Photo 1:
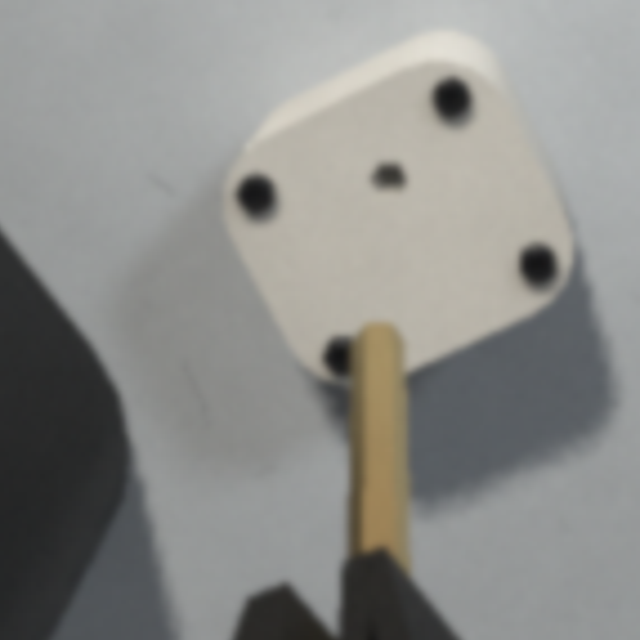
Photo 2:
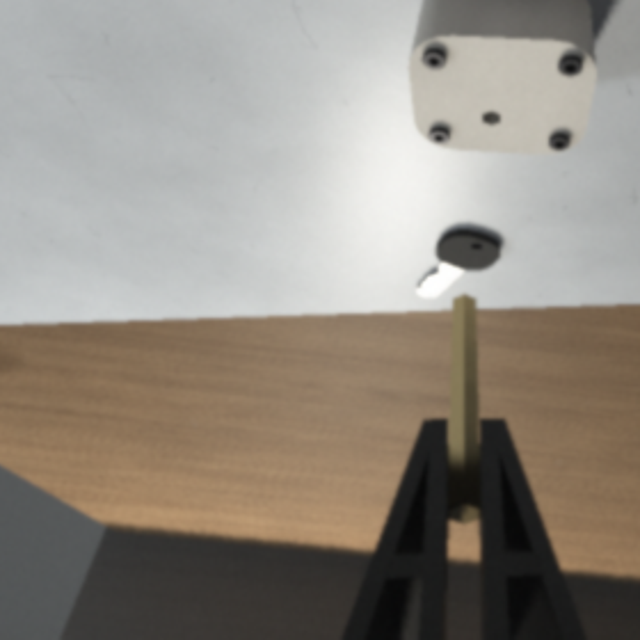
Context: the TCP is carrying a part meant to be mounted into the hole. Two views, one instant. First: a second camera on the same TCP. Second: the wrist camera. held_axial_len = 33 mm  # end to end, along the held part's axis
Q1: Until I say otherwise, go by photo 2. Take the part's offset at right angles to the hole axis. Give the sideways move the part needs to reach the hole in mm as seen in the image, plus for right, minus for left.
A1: +2 mm

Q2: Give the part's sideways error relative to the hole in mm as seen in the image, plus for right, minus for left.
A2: -2 mm

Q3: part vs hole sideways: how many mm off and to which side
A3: 2 mm, left

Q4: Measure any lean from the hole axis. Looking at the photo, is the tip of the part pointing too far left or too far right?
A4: It's pointing too far left.

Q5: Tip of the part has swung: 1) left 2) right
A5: 1

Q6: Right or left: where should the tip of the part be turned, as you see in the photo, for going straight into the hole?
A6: right

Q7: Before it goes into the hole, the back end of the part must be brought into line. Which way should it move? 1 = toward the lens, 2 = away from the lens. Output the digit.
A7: 2

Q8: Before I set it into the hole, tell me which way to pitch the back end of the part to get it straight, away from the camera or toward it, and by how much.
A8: Away from the camera by 20°

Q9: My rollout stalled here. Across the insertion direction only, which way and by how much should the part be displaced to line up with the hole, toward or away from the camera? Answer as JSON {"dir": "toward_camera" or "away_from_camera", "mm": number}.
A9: {"dir": "away_from_camera", "mm": 1}
